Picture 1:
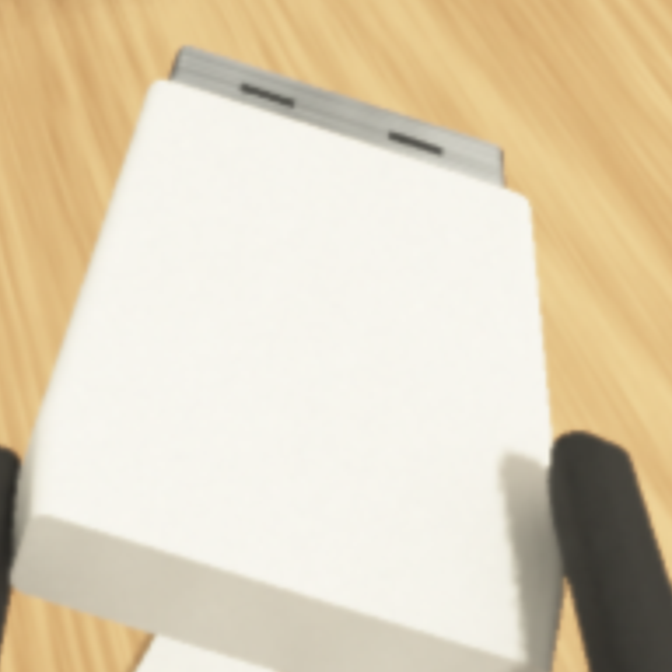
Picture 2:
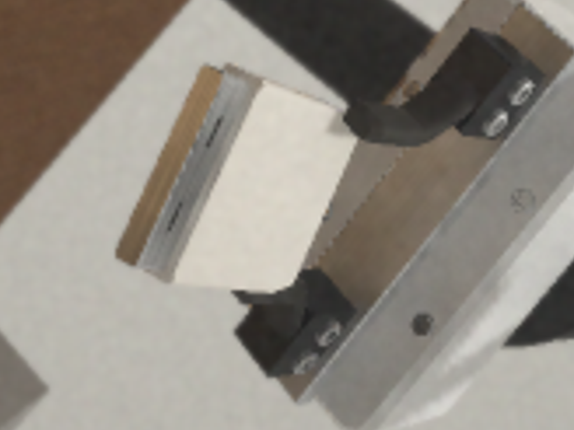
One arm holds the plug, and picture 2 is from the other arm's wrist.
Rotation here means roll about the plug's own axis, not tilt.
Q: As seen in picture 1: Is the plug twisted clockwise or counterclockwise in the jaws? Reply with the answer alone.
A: clockwise
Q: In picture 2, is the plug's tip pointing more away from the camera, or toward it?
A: toward
